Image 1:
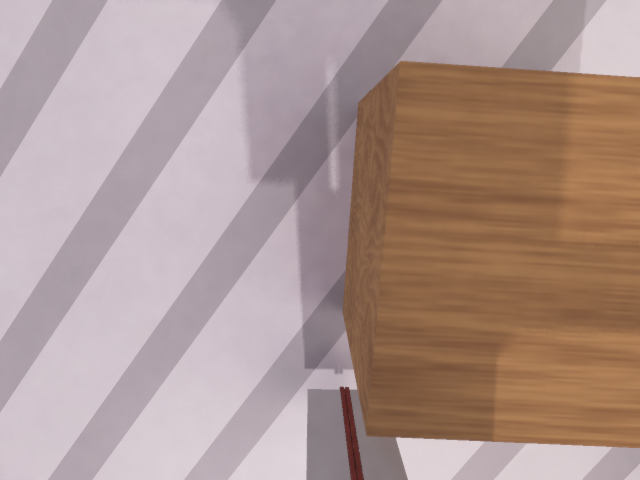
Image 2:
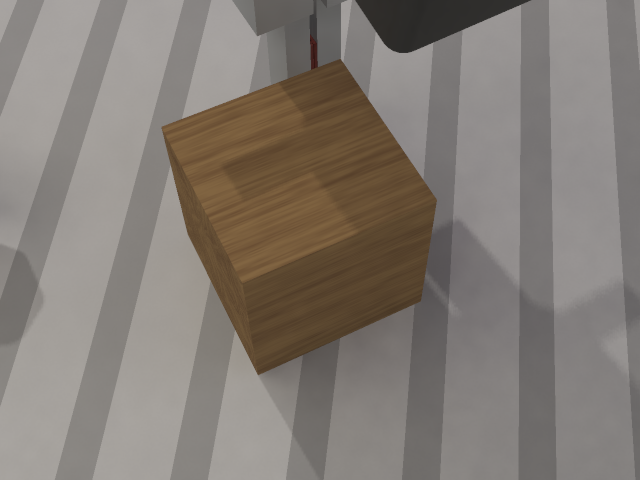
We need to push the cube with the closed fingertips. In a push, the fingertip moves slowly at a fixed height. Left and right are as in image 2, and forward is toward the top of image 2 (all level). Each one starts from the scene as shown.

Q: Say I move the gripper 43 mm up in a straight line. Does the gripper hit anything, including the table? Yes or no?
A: No

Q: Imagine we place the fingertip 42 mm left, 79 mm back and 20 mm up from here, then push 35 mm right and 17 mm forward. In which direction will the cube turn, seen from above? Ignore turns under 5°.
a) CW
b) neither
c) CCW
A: b

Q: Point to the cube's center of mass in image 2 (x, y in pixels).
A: (298, 219)

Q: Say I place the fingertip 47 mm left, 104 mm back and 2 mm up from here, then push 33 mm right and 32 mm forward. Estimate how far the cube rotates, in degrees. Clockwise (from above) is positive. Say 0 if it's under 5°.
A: 0

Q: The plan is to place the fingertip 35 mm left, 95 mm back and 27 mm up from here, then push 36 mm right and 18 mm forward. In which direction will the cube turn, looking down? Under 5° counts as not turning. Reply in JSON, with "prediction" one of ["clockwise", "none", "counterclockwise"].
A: {"prediction": "counterclockwise"}

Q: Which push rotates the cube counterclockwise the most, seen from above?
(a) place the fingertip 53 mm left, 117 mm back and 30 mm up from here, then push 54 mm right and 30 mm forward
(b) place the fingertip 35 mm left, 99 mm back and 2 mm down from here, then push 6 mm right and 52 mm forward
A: (a)

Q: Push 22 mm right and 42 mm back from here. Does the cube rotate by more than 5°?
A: Yes.

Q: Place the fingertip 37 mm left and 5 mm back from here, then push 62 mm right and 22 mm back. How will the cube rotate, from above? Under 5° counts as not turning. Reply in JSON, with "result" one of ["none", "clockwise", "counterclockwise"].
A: {"result": "clockwise"}

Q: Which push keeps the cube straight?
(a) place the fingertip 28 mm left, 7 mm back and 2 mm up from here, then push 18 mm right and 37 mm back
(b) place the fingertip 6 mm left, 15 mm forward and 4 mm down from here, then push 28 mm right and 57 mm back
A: (a)
